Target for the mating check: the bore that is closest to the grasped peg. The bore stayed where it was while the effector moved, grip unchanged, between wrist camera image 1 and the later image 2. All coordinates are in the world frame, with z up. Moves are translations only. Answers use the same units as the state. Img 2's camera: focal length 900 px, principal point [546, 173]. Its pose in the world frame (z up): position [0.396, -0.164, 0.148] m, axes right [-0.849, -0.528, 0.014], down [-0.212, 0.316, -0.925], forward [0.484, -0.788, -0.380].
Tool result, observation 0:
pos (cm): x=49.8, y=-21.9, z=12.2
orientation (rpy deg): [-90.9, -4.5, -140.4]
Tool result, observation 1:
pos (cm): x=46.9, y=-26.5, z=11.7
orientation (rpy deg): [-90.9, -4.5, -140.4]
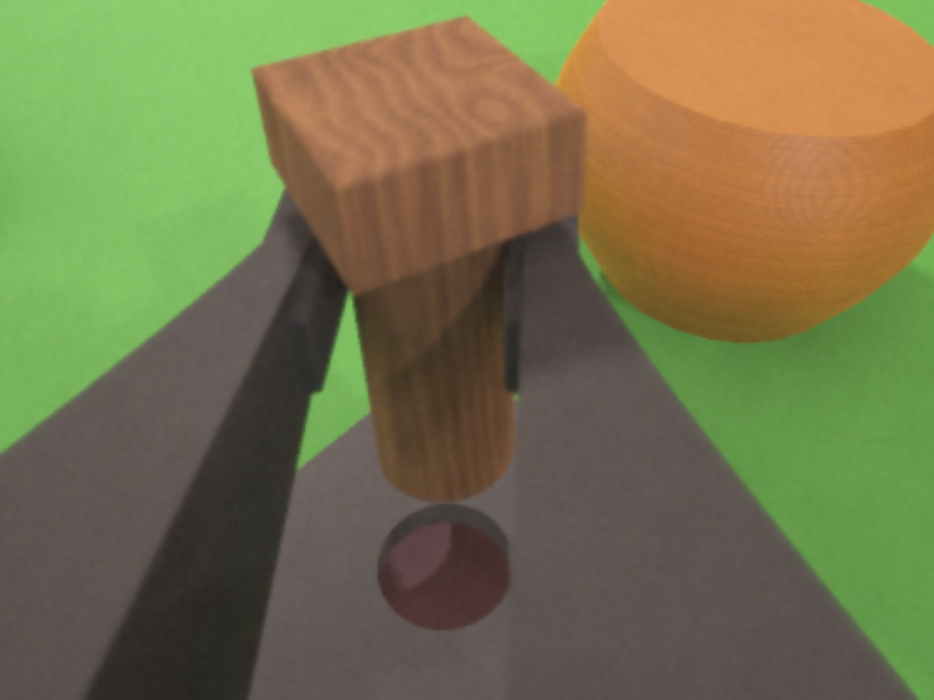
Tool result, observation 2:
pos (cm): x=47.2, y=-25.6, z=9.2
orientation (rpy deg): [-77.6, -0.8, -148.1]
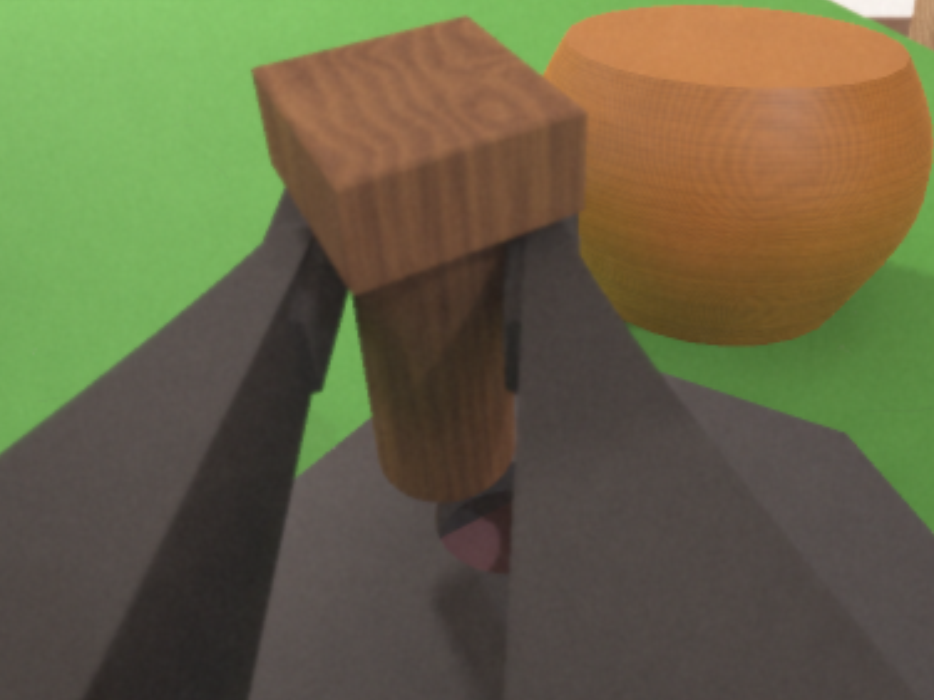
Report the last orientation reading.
[-77.6, -0.8, -148.1]
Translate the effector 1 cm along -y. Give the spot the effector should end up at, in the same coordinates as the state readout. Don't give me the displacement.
x=47.2, y=-26.6, z=9.2
